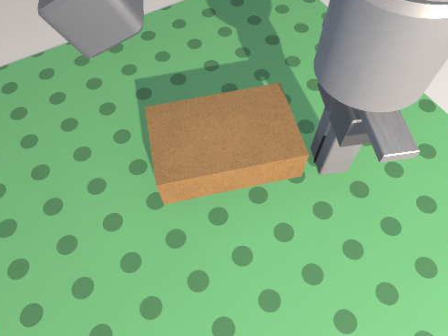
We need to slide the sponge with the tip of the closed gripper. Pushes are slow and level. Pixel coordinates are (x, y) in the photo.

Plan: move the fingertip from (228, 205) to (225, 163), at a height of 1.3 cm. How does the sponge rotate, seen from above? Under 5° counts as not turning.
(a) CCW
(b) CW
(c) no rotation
c
